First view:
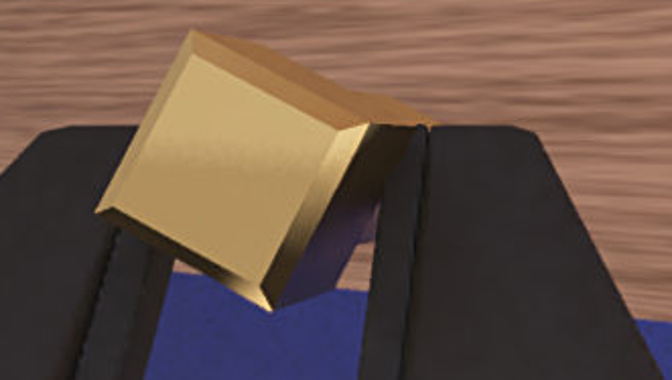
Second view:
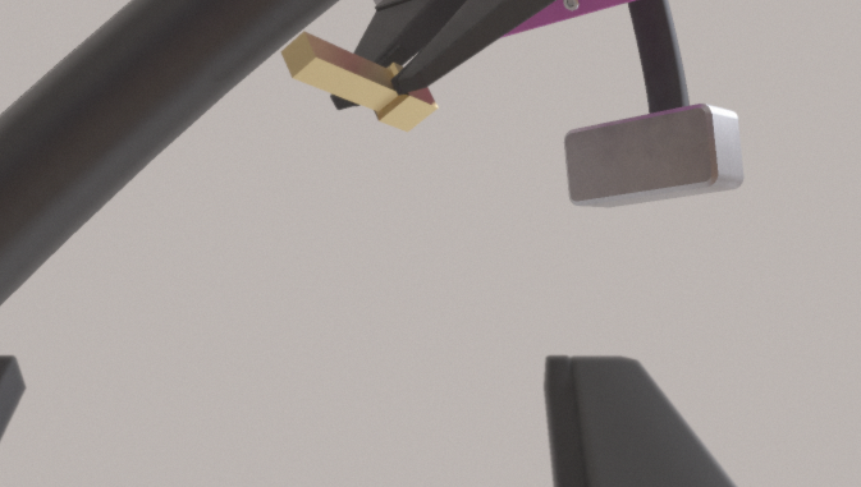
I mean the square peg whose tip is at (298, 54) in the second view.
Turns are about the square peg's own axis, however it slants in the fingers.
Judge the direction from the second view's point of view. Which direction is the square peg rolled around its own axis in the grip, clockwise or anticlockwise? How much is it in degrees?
anticlockwise, 27 degrees

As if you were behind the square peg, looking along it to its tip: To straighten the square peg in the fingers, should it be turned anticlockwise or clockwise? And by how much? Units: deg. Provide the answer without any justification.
anticlockwise, 27 degrees

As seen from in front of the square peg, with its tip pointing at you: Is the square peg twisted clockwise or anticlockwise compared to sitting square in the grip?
anticlockwise
